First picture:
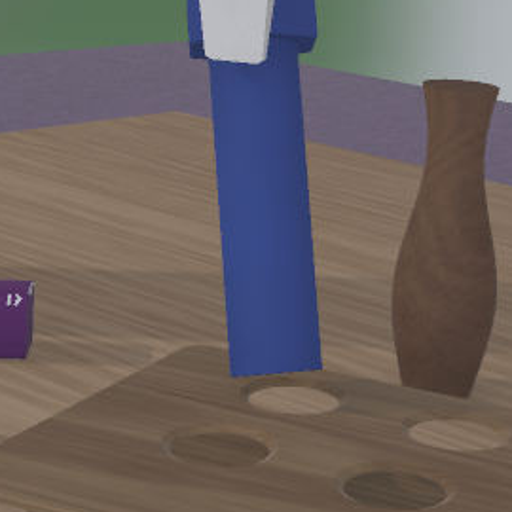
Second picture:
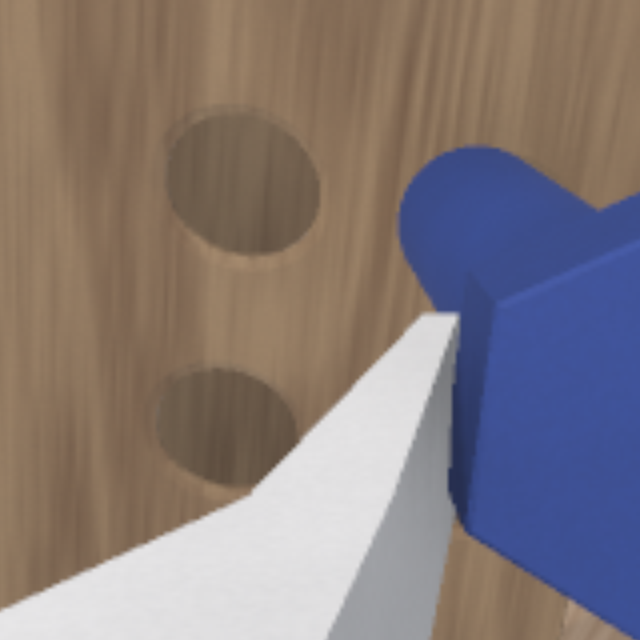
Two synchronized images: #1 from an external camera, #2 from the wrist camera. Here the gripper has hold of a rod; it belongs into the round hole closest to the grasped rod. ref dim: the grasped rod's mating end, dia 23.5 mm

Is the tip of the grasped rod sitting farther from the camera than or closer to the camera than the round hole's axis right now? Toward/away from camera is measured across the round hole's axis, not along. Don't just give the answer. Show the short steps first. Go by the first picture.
The first picture: leading end at (276, 373), round hole at (294, 394)
The second picture: leading end at (476, 224), round hole at (497, 234)
Let g be the gap along the axis, d the offset away from the first picture's camera, and s the offset to the right in the first picture
s ≈ -4.8 mm
In the first picture it looks 5.2 mm out along the axis: 0.94 g + 0.34 d = 5.2
In the second picture it looks -3.4 mm across the axis (right is positive): 0.86 d + 0.51 s = -3.4
Solving: g = 5.9 mm, d = -1.1 mm
=> Closer
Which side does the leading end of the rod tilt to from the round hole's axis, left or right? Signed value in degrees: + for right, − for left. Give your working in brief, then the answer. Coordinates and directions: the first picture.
Leading end at (276, 373)
50 mm back along its center line: (262, 179)
If it were straight, that would be at (288, 182)
The difference has a component of 26.8 px left
At about 3.94 px/mm, that's 26.8 / 3.94 = 6.8 mm
Its rear end leans asin(6.8 / 50) = 8° that way, so its leading end points right
=> 8
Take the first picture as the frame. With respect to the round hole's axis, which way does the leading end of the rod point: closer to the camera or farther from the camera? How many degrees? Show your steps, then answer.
If it were straight, the rod would be seen about 71° from end-on
It's seen about 90° from end-on
Its rear end leans 90 - 71 = 19° farther from the camera, so its leading end points closer to the camera
=> Closer, 19 degrees
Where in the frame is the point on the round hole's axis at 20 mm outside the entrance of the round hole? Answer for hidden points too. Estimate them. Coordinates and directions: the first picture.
(298, 320)
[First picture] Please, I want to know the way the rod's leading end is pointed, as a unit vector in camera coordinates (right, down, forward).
[0.09, 0.99, -0.14]
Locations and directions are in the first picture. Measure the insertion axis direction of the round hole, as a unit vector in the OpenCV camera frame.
[-0.07, 0.98, 0.19]
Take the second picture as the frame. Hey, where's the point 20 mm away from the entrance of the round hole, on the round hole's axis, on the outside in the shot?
(482, 291)
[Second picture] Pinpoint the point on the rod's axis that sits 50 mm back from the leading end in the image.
(548, 298)
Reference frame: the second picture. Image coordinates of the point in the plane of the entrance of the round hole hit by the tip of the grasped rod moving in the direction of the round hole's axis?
(481, 208)
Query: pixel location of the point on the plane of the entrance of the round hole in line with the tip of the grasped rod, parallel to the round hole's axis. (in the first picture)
(275, 395)
